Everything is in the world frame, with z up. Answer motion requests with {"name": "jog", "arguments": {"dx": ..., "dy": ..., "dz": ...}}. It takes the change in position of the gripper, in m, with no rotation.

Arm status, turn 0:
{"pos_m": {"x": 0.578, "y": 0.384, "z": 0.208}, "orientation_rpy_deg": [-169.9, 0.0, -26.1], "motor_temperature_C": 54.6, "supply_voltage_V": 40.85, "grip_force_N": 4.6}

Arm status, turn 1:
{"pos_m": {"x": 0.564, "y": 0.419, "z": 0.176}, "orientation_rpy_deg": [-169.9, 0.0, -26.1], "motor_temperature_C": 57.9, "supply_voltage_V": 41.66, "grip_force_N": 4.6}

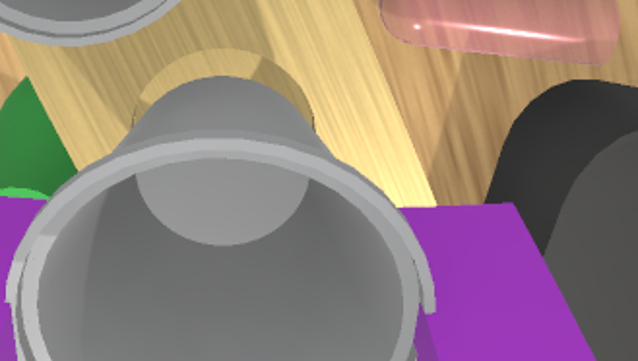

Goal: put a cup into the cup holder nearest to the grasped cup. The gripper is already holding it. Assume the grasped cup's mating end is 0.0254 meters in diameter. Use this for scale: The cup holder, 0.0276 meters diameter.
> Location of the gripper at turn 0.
{"x": 0.578, "y": 0.384, "z": 0.208}
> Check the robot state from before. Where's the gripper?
{"x": 0.564, "y": 0.419, "z": 0.176}
